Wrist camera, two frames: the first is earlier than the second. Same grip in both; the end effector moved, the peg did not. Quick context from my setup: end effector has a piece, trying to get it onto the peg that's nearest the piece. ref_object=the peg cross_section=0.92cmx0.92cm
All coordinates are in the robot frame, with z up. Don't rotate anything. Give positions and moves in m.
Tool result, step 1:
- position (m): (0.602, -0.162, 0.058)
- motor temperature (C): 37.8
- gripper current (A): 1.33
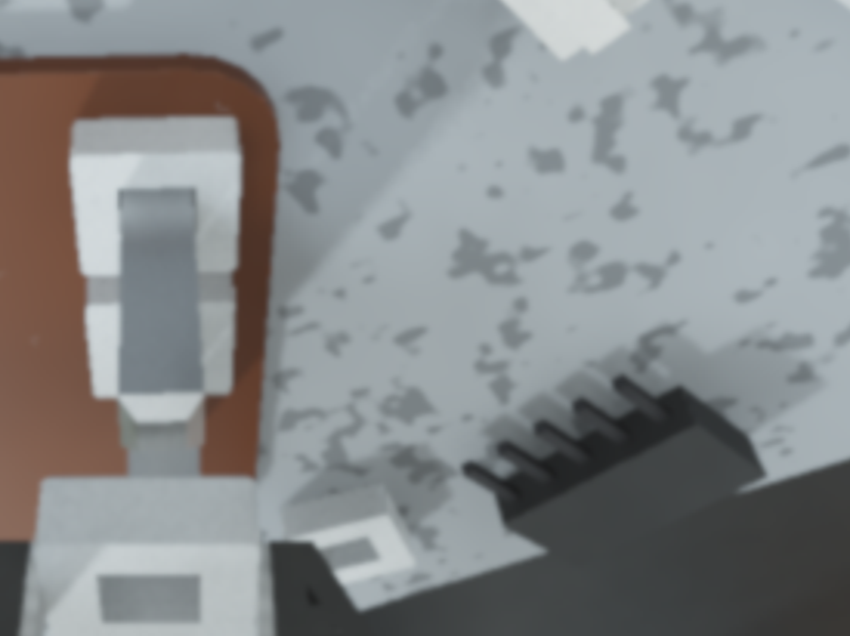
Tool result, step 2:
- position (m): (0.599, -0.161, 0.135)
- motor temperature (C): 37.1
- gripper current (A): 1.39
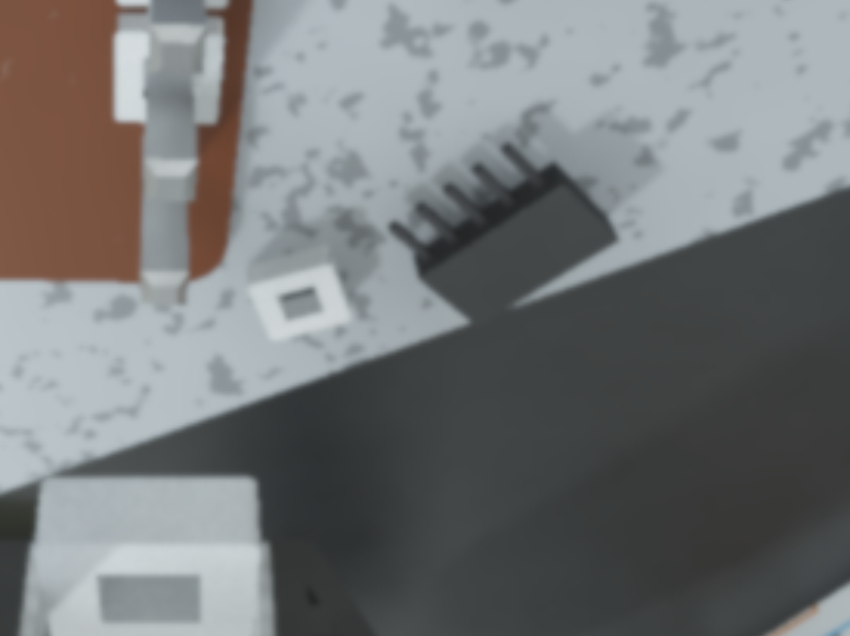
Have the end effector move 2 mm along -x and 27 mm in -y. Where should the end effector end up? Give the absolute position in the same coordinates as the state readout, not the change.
(0.597, -0.188, 0.135)
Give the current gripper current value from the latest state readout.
1.39 A
